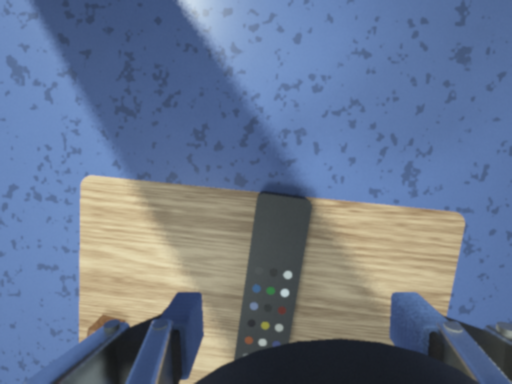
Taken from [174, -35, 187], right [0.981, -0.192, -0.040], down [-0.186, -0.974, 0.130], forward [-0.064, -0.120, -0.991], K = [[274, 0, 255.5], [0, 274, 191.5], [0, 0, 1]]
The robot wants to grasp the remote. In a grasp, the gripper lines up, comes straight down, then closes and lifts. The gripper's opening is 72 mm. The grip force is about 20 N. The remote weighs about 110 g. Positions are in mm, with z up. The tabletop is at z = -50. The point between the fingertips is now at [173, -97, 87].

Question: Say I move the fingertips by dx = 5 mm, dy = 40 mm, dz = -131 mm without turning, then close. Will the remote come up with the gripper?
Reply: No.

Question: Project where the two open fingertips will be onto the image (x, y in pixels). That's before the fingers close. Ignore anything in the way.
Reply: [235, 181] and [320, 180]

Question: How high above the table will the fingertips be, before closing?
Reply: 5 mm
